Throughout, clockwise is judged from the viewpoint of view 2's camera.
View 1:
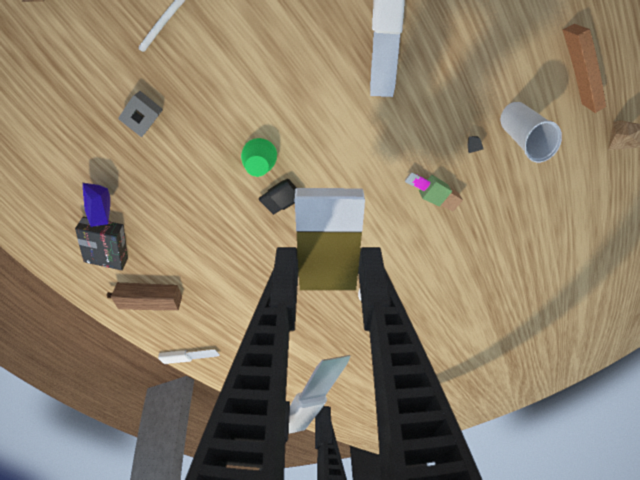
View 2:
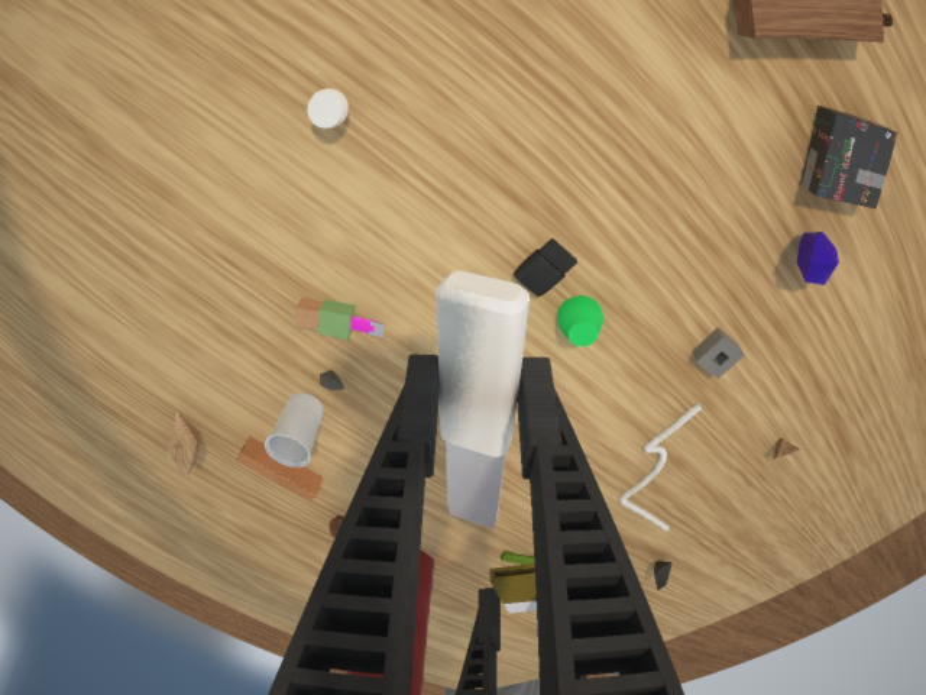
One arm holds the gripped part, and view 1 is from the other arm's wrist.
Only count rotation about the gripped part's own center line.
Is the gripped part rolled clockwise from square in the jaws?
Yes

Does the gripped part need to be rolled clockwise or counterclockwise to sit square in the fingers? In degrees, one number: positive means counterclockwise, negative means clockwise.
21
